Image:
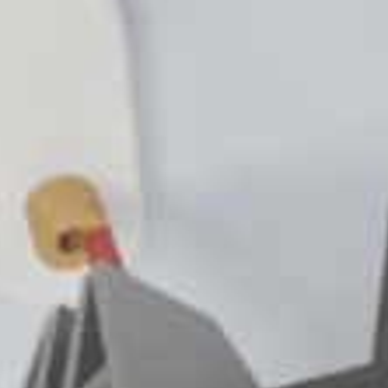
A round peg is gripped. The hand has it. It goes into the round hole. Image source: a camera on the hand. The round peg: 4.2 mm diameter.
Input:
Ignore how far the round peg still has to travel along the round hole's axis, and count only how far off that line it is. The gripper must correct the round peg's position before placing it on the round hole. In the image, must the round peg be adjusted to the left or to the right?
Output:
To the left
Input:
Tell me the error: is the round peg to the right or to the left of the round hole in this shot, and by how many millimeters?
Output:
To the right, 3.1 millimeters
